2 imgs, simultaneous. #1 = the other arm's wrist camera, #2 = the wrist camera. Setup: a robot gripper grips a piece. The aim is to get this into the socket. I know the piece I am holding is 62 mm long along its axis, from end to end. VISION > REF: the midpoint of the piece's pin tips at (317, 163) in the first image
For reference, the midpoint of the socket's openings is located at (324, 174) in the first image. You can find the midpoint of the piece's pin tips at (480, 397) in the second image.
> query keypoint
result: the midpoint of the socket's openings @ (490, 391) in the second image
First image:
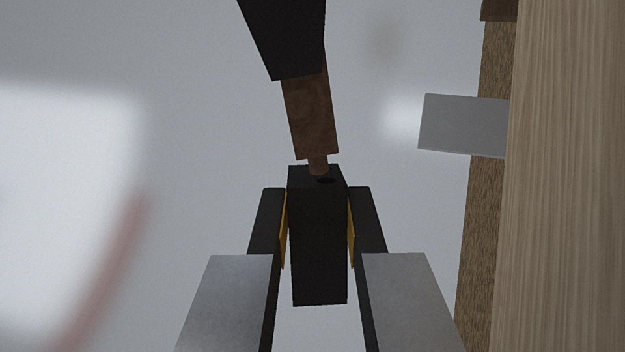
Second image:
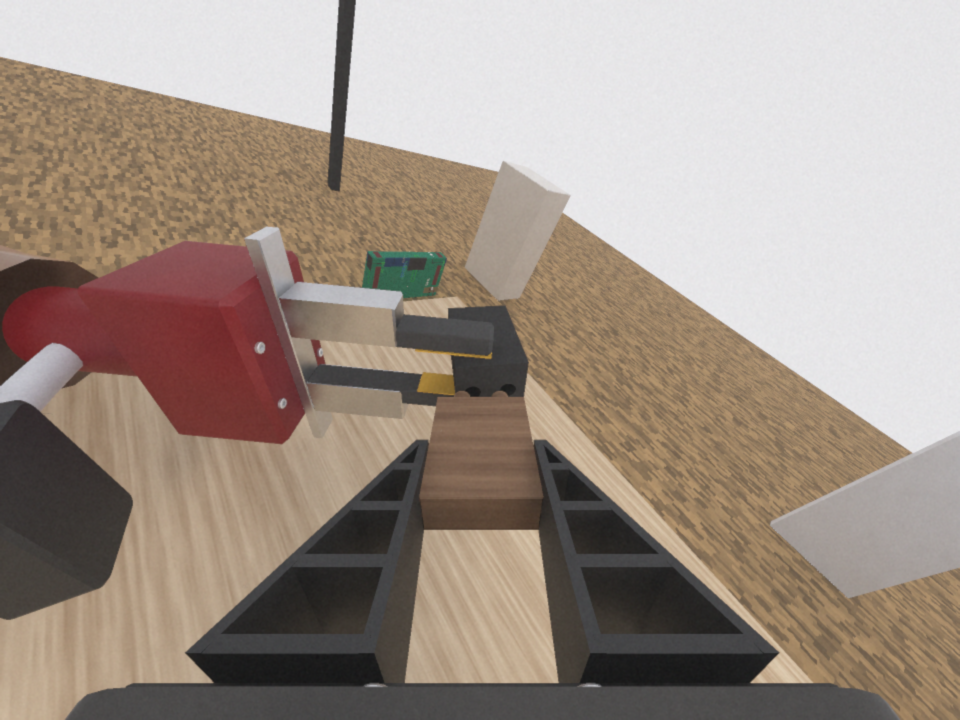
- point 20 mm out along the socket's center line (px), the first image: (324, 129)
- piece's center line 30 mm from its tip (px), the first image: (305, 91)
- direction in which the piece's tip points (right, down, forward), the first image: [0.16, 0.89, 0.43]
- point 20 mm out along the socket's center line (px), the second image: (497, 421)
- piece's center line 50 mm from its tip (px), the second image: (481, 483)
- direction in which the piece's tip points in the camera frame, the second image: [0.00, -0.49, 0.87]
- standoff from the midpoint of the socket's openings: 7 mm
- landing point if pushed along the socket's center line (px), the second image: (478, 387)
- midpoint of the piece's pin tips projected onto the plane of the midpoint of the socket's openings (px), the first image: (318, 178)
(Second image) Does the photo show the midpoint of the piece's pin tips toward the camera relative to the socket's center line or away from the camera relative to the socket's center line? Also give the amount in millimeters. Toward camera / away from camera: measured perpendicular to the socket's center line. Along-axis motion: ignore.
toward, 4 mm
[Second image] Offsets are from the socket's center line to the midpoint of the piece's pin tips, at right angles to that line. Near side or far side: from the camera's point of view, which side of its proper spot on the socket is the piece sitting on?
Near side
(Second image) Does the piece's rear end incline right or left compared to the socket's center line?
left
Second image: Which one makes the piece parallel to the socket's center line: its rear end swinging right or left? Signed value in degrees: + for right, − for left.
6
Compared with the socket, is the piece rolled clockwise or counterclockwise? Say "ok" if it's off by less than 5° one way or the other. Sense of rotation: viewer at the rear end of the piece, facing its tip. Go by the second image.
ok
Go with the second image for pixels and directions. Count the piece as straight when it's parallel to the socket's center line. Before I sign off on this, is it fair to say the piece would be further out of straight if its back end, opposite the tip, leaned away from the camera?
No
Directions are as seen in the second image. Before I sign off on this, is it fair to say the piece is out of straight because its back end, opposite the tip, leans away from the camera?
No
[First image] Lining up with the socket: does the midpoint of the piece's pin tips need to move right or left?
right
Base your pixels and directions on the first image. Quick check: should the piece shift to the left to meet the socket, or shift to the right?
It should shift to the right.
